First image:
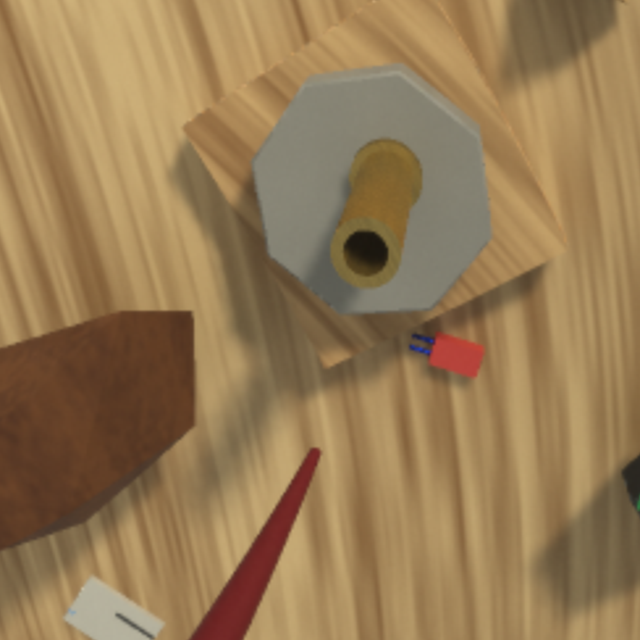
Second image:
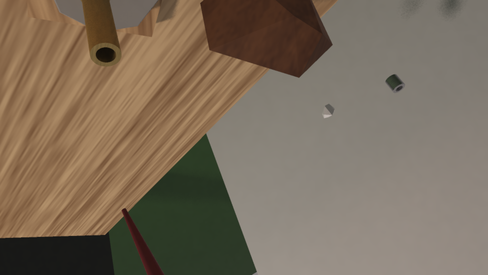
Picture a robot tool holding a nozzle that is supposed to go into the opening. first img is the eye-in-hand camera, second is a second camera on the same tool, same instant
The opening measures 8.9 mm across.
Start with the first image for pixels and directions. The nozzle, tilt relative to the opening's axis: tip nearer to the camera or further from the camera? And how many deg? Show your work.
Tip at (315, 452)
20 mm back along its center line: (254, 572)
If it were straight, that would be at (281, 548)
The difference has a component of 35.7 px further from the camera
At about 7.98 px/mm, that's 35.7 / 7.98 = 4.5 mm
Its rear end leans asin(4.5 / 20) = 13° that way, so its tip points nearer to the camera
Final answer: 13 degrees nearer

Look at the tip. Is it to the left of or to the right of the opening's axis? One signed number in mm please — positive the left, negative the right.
-1.7

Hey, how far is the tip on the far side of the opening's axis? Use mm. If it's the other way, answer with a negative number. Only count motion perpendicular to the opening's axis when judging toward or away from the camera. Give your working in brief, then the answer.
The first image: tip at (315, 452), opening at (365, 253)
The second image: tip at (123, 209), opening at (106, 55)
Let g be the gap along the axis, d the offset away from the first image's camera, and s the offset to the right in the first image
s ≈ 1.7 mm
In the first image it looks 23.3 mm out along the axis: 0.33 g + 0.94 d - 0.01 s = 23.3
In the second image it looks 50.4 mm out along the axis: 0.63 g - 0.38 d - 0.68 s = 50.4
Solving: g = 79.9 mm, d = -3.2 mm
Final answer: -3.2
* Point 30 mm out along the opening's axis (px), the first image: (347, 312)
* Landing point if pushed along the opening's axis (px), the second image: (97, 55)
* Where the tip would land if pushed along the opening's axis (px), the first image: (378, 240)
